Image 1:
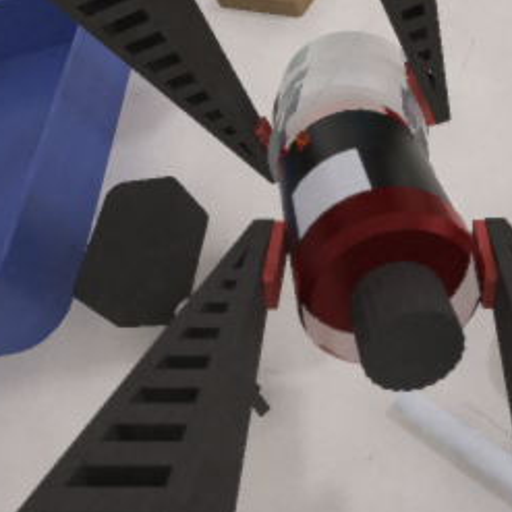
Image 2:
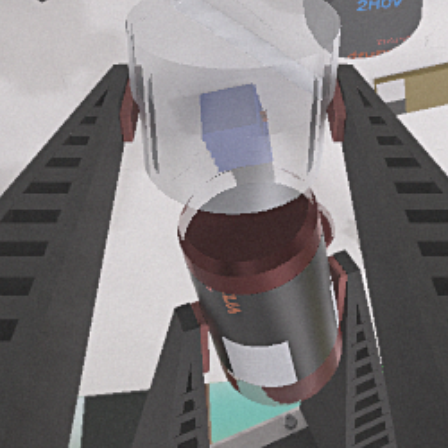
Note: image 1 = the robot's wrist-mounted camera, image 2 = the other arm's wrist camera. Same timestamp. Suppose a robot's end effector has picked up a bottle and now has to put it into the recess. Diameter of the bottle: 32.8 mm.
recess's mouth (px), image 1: (348, 158)
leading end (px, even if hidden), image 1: (347, 161)
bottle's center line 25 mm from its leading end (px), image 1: (368, 220)
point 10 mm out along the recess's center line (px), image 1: (347, 180)
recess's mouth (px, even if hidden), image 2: (232, 150)
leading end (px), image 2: (245, 209)
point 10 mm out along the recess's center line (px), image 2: (232, 184)
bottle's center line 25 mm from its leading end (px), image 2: (264, 282)
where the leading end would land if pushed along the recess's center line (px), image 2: (245, 166)
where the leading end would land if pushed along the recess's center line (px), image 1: (349, 136)
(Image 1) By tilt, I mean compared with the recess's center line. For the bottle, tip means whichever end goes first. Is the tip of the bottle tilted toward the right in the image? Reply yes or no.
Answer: no
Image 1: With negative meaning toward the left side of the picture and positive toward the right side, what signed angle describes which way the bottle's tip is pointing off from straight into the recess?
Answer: -11.3°
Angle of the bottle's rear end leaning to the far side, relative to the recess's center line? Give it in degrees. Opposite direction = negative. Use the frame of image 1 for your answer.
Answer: -3.2
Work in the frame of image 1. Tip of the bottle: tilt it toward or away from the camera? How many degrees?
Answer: Toward, 3.2°
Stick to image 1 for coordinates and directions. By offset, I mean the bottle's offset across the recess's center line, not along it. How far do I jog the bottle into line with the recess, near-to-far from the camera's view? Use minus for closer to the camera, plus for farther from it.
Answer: +6.4 mm
